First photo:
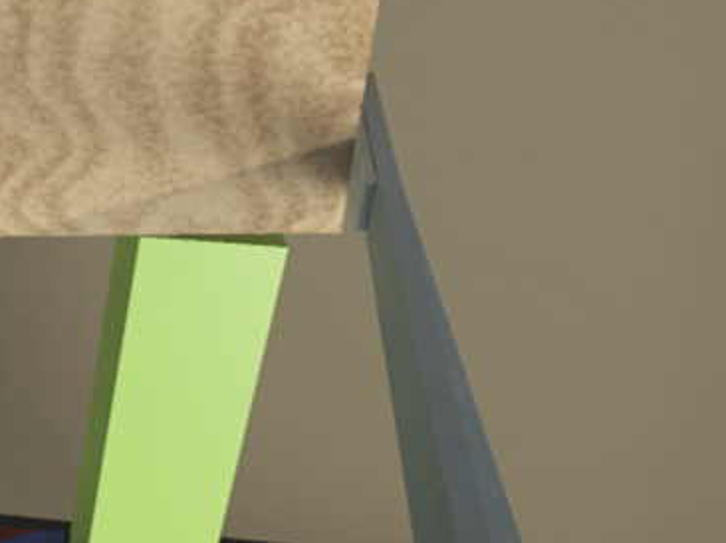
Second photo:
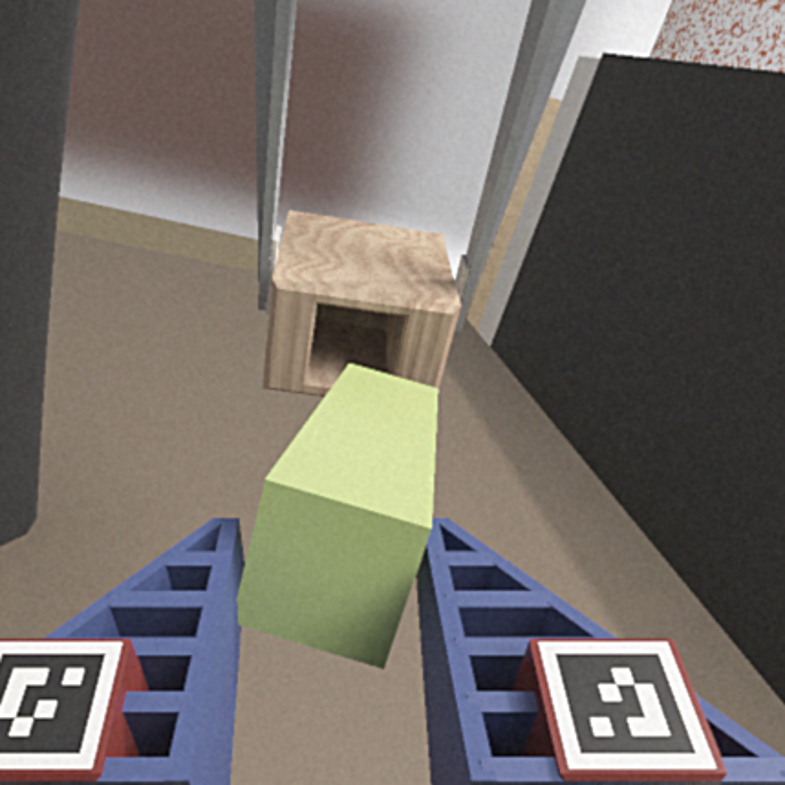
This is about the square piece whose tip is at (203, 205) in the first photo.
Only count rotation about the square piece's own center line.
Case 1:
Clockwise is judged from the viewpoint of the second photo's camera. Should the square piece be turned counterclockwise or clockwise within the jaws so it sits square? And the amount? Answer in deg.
14 deg counterclockwise
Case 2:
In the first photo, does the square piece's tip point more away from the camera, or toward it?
toward
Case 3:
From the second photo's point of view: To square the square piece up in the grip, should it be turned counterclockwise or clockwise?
counterclockwise
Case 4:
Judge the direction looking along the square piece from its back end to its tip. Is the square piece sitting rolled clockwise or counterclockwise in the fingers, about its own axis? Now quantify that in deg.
14 deg clockwise
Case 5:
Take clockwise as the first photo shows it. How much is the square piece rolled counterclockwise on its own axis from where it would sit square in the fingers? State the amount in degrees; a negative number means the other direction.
14
